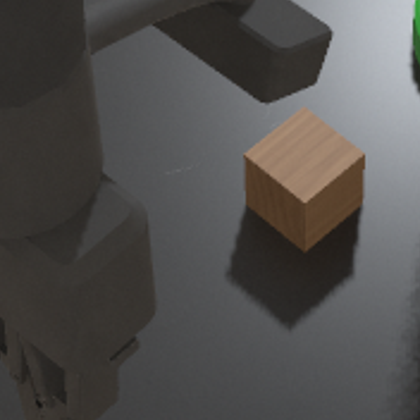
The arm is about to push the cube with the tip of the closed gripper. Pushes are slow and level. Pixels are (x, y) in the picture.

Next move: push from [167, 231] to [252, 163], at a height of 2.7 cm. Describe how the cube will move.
It slides, and turns clockwise by about 10° (seen from above).
